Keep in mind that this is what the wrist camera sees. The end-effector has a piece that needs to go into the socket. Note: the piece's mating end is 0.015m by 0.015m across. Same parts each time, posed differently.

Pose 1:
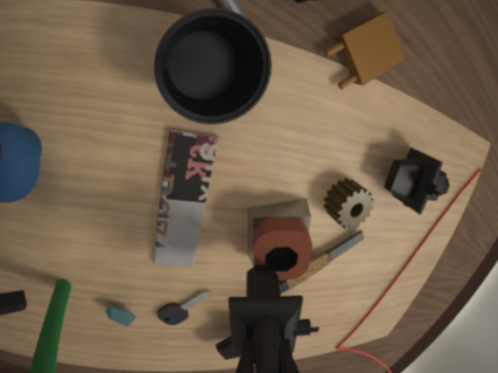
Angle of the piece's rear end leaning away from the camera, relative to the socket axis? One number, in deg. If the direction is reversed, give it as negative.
-2
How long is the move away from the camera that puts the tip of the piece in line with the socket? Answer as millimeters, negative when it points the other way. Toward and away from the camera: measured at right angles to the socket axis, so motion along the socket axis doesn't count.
-7.3
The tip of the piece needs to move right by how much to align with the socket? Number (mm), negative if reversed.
11.2
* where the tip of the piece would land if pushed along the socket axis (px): [261, 271]
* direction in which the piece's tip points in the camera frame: [0.00, -0.36, 0.93]
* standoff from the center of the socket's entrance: 2.5 mm

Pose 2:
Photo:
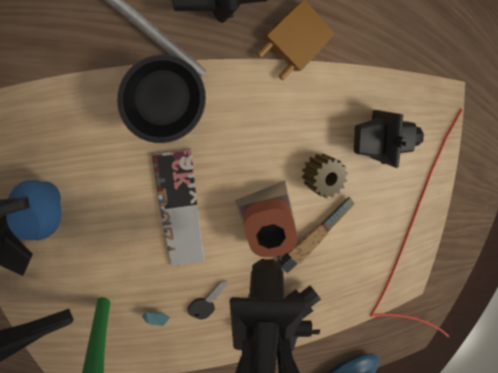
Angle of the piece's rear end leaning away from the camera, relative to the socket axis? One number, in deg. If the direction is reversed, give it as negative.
5
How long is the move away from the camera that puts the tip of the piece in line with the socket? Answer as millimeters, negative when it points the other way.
-0.4
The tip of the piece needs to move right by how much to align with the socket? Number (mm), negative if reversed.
4.3
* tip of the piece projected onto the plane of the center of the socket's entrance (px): [264, 238]
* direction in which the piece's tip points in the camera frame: [0.06, -0.46, 0.89]
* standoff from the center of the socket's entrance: 27.9 mm

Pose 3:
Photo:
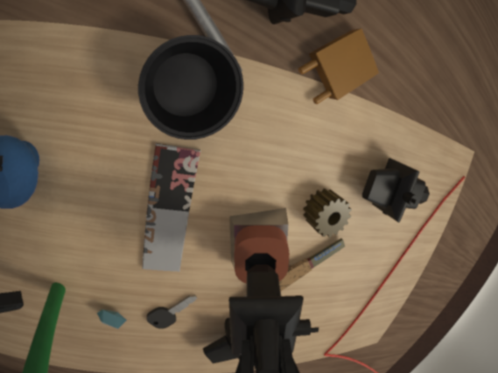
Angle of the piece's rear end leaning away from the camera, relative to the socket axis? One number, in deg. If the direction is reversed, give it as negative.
0
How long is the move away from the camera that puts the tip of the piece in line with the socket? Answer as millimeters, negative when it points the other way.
0.0
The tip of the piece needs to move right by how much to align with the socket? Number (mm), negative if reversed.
0.0
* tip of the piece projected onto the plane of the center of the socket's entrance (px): [260, 265]
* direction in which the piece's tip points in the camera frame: [0.00, -0.36, 0.93]
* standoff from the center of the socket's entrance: 8.2 mm

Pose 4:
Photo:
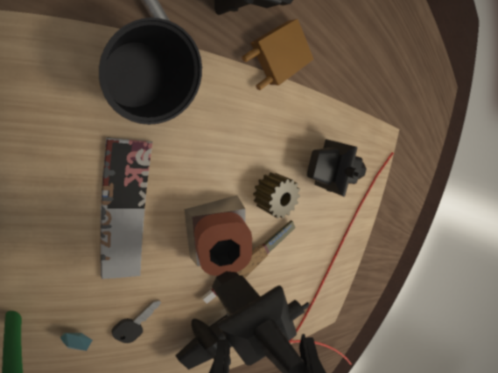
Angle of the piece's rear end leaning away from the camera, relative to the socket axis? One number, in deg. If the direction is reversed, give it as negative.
3
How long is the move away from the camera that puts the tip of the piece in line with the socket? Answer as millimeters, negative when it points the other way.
-7.1
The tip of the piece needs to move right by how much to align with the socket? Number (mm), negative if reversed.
5.9
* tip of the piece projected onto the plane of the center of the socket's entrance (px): [219, 266]
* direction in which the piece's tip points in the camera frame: [-0.48, -0.30, 0.83]
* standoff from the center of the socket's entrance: 14.3 mm

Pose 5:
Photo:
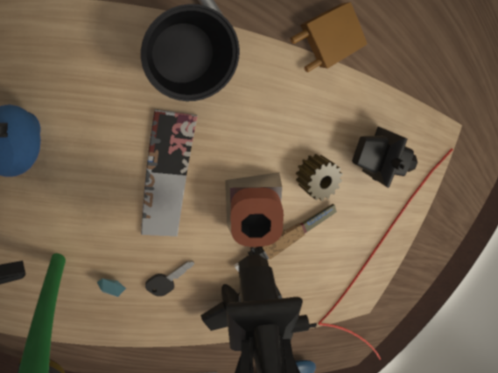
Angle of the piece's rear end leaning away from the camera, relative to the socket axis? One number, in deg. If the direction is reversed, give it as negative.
7
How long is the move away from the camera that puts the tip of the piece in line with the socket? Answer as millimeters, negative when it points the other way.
-5.2
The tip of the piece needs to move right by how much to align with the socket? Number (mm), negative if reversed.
3.7
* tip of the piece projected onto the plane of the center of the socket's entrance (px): [250, 234]
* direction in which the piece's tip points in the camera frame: [-0.10, -0.53, 0.85]
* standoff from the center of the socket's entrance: 26.0 mm

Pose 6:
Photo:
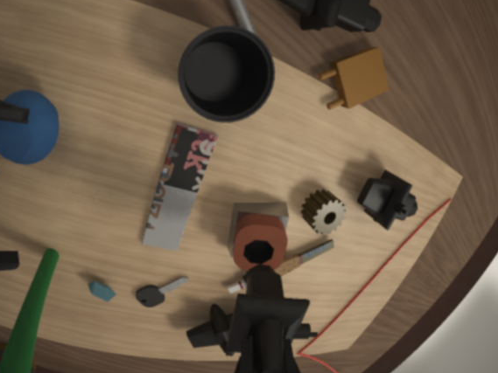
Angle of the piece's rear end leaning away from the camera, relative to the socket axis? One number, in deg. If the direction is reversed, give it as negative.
0
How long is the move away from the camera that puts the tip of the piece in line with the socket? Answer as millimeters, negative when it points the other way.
-1.5
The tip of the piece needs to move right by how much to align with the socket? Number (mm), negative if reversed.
-0.6
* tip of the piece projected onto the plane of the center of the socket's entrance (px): [259, 254]
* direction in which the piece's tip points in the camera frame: [0.00, -0.36, 0.93]
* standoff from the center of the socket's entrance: 18.4 mm

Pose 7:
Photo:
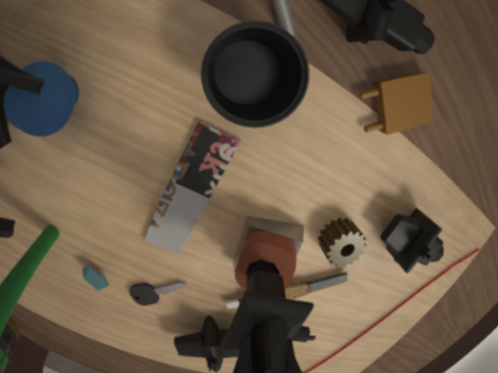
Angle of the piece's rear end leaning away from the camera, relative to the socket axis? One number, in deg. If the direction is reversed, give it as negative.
2
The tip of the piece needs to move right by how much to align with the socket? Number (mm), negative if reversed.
0.4
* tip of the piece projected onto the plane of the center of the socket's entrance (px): [261, 273]
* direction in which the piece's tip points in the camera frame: [0.00, -0.36, 0.93]
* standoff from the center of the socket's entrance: 1.4 mm

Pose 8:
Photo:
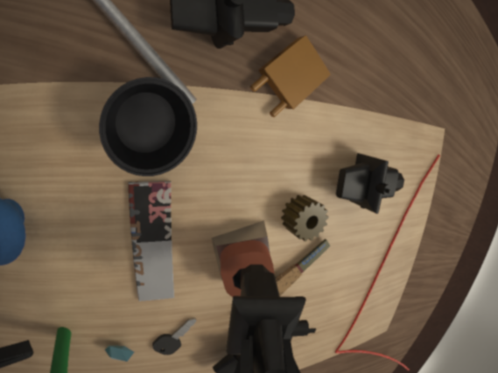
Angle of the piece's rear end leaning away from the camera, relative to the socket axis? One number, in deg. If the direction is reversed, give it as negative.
3
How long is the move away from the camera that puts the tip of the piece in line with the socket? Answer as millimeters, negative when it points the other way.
10.3
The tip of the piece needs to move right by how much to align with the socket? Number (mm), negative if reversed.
-4.1
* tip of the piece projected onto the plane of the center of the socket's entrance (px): [252, 264]
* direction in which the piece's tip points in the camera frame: [-0.07, -0.37, 0.93]
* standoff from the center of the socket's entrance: 9.4 mm
